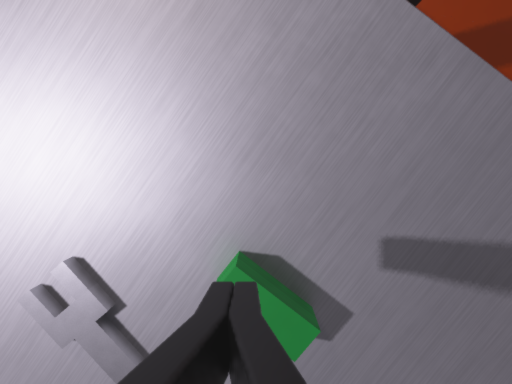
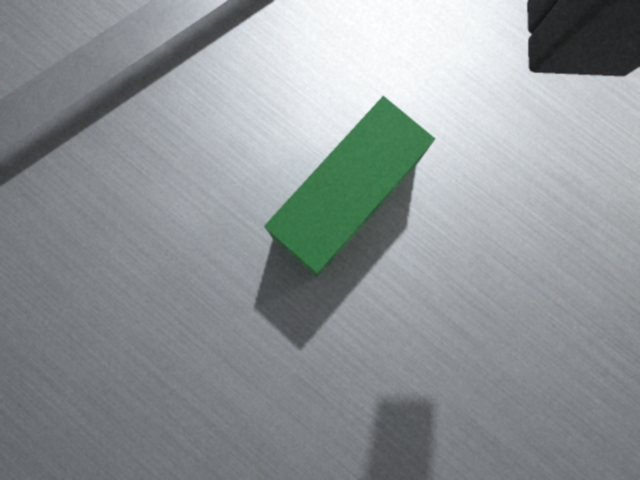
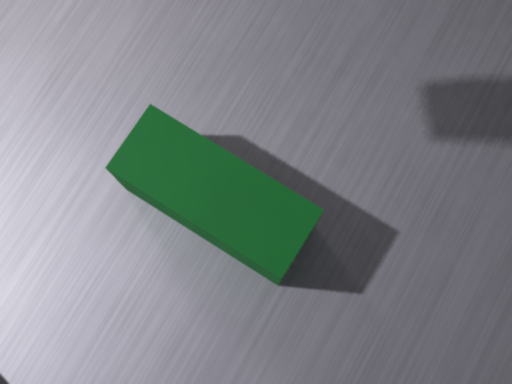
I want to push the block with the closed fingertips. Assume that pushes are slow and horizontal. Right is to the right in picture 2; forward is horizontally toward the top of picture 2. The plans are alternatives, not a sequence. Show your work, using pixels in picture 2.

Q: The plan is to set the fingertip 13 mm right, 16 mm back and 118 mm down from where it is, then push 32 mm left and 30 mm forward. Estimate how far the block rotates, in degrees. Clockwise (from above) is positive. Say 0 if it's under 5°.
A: Center of mass: [348, 192]
Path: [469, 205] to [402, 147]
Looking along the push, its line passes 38 mm right of the center of mass.
Pushing on the right turns it counterclockwise.
Answer: -26

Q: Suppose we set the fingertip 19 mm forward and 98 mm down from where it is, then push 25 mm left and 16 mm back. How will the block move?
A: Center of mass: [348, 192]
Path: [452, 120] to [399, 154]
The line of the push goes through the center of mass.
That leaves almost no lever to turn it.
Answer: It slides along with almost no turn.

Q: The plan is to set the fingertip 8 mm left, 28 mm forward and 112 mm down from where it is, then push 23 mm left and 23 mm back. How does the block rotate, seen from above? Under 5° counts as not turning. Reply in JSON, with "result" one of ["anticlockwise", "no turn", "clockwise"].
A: Center of mass: [348, 192]
Path: [427, 115] to [382, 159]
The line of the push goes through the center of mass.
That leaves almost no lever to turn it.
Answer: {"result": "no turn"}

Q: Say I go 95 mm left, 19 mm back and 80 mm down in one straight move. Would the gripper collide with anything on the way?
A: Path of the gripper's tip: [577, 36] to [238, 192]
Height above the table: 128 mm to 48 mm
Nothing is in the way.
Answer: No

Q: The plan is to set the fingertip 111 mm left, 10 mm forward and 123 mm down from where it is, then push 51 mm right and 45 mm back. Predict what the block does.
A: Center of mass: [348, 192]
Path: [222, 157] to [323, 246]
Looking along the push, its line passes 25 mm right of the center of mass.
Pushing on the right turns it counterclockwise.
Answer: It slides, and turns counterclockwise by about 40° (seen from above).

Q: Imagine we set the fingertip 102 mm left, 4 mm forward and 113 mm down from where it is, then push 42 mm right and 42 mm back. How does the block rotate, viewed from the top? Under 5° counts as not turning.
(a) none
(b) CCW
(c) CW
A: Center of mass: [348, 192]
Path: [236, 162] to [323, 247]
Looking along the push, its line passes 26 mm right of the center of mass.
Pushing on the right turns it counterclockwise.
Answer: b
